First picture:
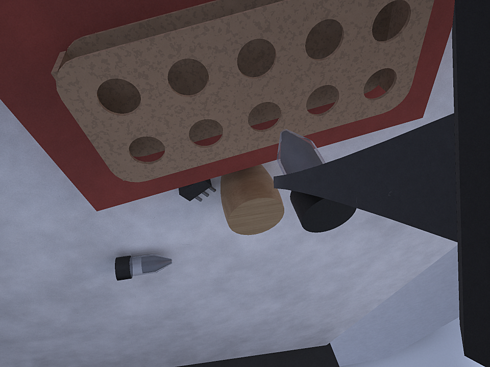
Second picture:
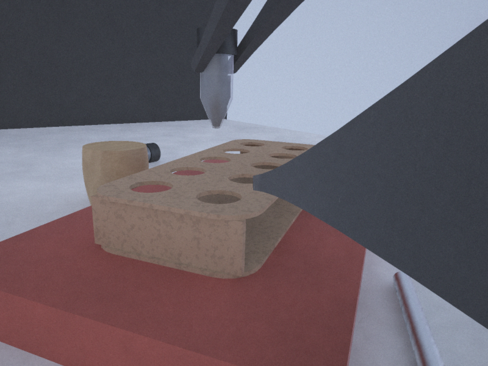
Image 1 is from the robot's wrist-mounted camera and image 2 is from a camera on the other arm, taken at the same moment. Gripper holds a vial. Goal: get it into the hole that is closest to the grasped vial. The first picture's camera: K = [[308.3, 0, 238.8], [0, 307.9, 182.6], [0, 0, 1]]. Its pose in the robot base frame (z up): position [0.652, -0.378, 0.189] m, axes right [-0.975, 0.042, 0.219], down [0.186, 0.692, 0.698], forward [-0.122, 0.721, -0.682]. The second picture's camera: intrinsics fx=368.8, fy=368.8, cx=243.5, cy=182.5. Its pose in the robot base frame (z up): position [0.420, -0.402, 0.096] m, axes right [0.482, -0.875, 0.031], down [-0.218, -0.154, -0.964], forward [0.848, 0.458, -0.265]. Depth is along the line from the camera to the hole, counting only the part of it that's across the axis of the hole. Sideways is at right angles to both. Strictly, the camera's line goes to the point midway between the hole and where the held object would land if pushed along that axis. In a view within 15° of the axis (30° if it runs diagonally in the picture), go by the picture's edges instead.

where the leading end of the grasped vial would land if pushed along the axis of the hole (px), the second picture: (215, 161)
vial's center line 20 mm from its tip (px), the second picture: (216, 93)
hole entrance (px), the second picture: (215, 159)
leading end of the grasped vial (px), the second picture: (216, 127)
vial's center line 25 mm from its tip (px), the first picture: (302, 165)
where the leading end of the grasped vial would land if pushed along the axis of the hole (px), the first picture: (272, 111)
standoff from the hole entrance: 20.6 mm
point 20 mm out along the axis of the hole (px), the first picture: (275, 138)
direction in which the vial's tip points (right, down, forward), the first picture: [-0.22, -0.70, 0.68]
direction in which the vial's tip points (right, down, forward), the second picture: [-0.03, 0.96, 0.27]
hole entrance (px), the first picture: (264, 117)
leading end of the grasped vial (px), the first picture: (284, 132)
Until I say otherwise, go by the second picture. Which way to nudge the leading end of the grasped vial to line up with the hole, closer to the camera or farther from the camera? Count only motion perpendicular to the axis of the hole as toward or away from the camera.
farther
